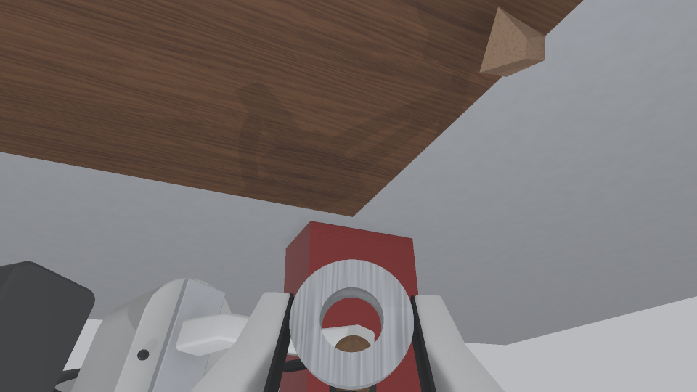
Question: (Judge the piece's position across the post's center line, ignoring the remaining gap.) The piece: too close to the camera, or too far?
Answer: Too far
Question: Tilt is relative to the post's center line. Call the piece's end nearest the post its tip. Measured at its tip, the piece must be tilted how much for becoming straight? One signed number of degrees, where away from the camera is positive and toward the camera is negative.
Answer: -7°
